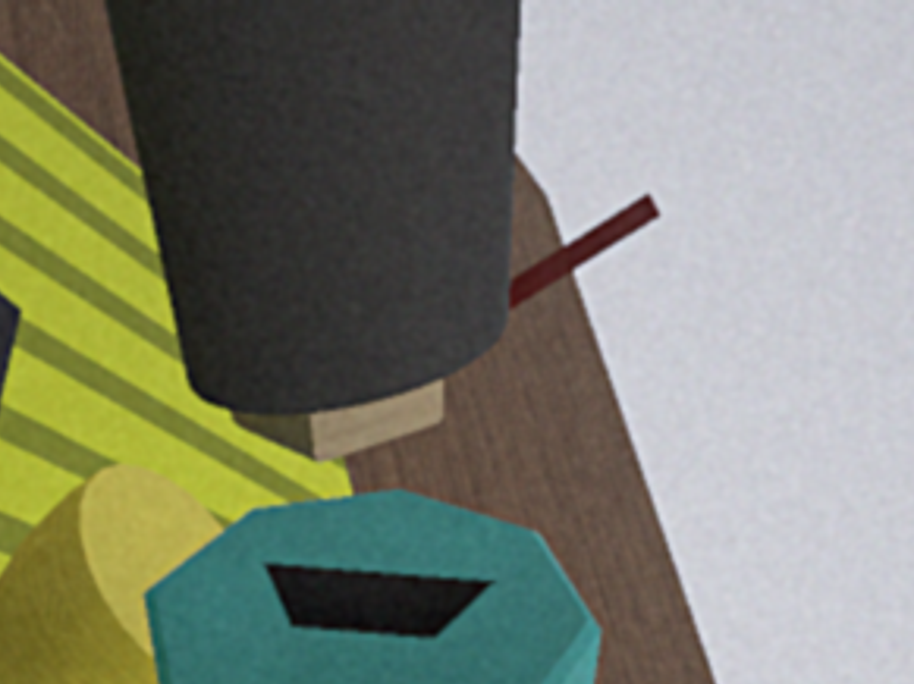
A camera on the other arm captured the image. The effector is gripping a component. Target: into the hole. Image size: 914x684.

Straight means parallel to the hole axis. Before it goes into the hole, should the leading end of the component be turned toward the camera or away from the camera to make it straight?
toward
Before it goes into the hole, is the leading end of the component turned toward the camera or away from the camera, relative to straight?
away
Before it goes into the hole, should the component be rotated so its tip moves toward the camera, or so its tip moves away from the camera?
It should be rotated so its tip moves toward the camera.
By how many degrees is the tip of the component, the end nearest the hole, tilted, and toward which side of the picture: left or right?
2° to the right
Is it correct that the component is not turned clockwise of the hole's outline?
Yes
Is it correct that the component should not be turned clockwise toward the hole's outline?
No
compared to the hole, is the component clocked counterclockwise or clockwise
counterclockwise
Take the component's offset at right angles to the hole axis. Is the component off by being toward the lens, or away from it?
Away from the lens, 2 mm.
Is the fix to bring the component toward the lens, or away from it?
Toward the lens, 2 mm.
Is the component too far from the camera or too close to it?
Too far from the camera, by 2 mm.
